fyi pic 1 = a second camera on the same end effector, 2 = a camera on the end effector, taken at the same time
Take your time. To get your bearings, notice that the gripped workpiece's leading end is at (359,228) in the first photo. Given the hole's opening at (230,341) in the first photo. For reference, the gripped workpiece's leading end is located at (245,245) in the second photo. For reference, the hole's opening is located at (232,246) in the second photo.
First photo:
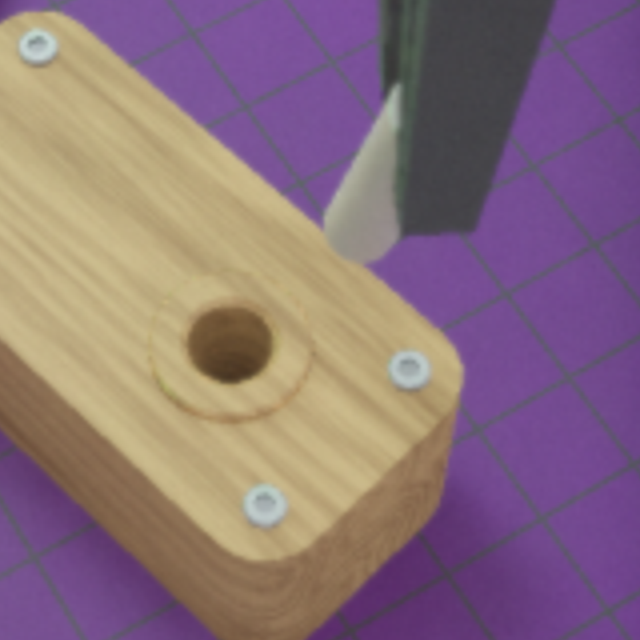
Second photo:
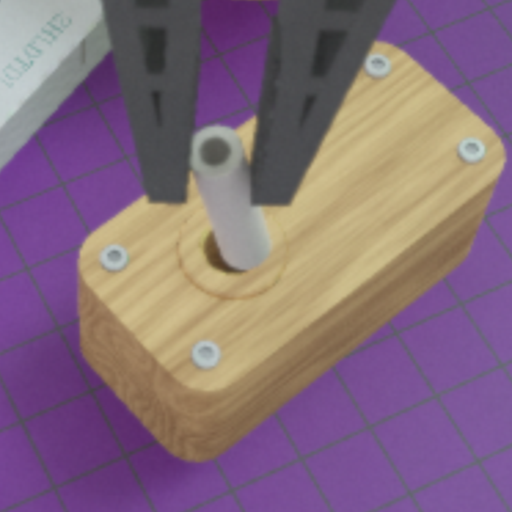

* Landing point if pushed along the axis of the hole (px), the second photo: (233,318)
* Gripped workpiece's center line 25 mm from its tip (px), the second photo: (220,167)
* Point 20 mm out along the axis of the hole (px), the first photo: (229,241)
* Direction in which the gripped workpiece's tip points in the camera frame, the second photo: [0.22, 0.39, 0.89]
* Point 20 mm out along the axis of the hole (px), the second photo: (243,173)
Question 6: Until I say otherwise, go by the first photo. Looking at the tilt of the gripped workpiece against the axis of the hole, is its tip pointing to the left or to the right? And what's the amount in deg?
Left, 9 degrees
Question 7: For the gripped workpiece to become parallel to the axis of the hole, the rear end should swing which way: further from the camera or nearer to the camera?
Further
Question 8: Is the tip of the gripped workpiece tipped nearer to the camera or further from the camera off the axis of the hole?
Further
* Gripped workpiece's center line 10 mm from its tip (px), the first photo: (381,192)
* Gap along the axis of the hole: 21.1 mm
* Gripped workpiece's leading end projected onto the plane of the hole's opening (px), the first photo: (350,334)
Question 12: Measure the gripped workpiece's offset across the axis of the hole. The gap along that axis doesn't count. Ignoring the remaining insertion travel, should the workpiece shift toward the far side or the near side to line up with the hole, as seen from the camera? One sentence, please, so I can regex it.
It should shift toward the near side.
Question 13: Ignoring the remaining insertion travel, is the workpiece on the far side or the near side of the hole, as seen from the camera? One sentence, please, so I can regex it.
It is on the far side.
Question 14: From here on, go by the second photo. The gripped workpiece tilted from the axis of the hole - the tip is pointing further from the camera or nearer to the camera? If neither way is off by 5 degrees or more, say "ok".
Further
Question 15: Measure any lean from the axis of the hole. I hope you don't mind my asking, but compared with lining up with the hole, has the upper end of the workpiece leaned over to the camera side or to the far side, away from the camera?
Camera side
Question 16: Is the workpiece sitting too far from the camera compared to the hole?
No
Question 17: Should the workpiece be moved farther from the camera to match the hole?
Yes
